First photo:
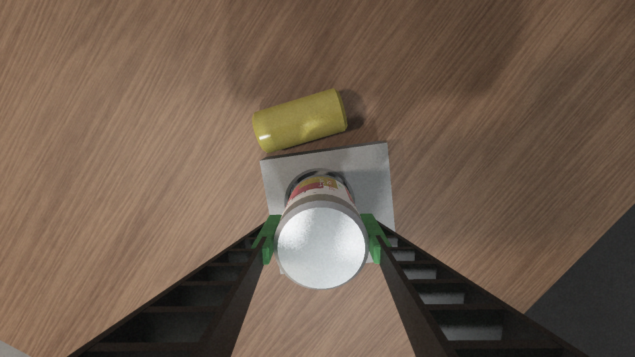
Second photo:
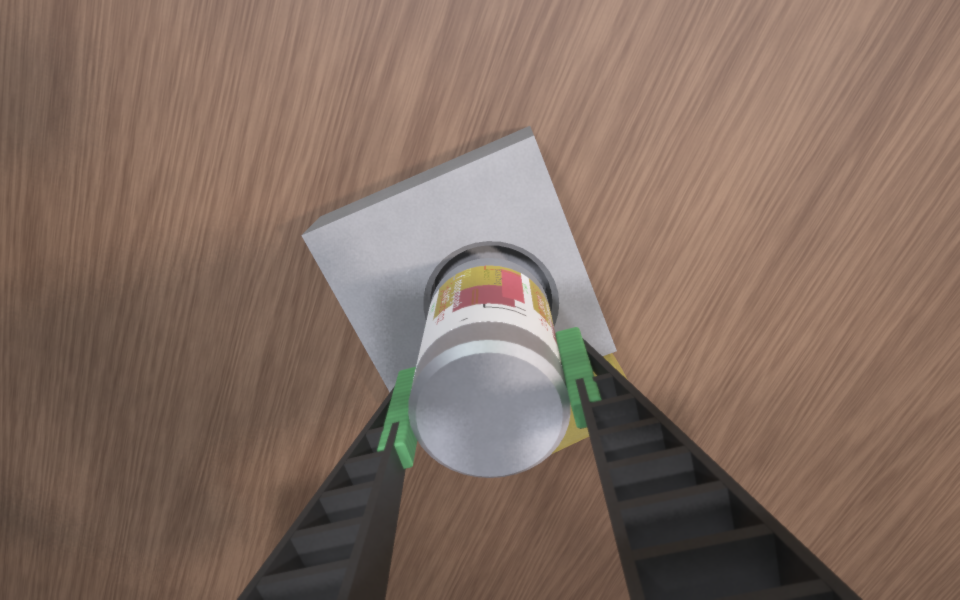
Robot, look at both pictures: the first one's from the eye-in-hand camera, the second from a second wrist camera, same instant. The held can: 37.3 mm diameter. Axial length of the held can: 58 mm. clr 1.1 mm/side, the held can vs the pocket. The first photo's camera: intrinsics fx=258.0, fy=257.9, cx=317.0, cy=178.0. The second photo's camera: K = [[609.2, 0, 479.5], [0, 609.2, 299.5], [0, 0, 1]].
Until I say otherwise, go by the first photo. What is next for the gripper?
It's lined up and straight, so push it straight in.
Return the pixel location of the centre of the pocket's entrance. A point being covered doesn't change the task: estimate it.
[319, 202]
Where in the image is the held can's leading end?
[320, 204]
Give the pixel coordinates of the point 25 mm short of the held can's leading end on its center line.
[320, 218]
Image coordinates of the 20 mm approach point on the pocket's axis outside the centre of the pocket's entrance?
[319, 213]
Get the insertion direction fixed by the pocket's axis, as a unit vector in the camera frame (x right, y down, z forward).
[0.00, -0.19, 0.98]
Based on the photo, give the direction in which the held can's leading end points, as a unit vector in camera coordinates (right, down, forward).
[0.01, -0.19, 0.98]
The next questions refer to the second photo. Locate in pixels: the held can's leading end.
[489, 311]
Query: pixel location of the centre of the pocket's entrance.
[491, 306]
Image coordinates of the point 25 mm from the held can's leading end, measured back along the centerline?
[489, 348]
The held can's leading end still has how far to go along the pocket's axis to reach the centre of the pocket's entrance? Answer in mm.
3.7 mm
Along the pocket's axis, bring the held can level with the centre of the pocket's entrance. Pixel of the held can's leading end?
[489, 307]
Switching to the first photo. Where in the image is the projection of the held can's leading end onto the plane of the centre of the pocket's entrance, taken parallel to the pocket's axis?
[320, 202]
